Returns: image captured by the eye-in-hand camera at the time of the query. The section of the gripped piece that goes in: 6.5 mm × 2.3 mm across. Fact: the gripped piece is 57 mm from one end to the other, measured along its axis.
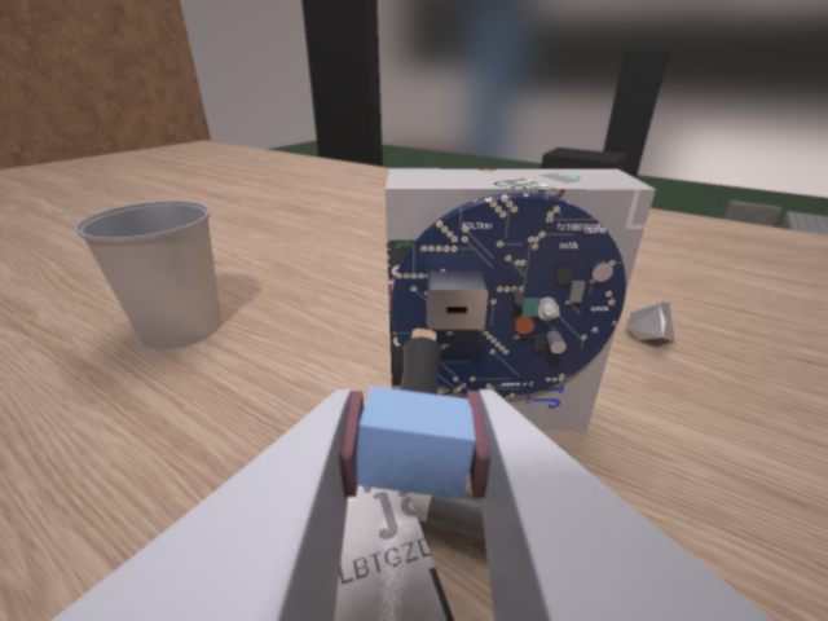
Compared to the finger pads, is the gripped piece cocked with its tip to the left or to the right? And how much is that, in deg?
3 deg right

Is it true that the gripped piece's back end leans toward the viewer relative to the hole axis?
Yes

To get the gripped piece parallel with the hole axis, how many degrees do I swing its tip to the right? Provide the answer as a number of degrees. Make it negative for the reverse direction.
-2

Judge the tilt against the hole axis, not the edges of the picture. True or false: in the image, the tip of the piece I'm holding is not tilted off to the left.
True

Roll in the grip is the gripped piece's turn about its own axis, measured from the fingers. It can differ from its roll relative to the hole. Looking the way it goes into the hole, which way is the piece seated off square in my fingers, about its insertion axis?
Clockwise

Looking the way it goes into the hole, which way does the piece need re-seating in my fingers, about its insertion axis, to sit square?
Counterclockwise

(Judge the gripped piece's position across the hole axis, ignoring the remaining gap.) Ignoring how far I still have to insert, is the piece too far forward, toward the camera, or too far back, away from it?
It's too far forward.

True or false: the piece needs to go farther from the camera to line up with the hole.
True
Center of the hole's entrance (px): (456, 310)
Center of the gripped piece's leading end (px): (424, 331)
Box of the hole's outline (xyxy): [446, 306, 467, 313]
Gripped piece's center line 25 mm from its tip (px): (420, 372)
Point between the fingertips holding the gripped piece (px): (414, 410)
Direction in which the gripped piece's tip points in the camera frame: [0.06, -0.34, 0.94]
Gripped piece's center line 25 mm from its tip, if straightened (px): (426, 388)
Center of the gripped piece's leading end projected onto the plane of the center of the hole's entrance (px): (423, 303)
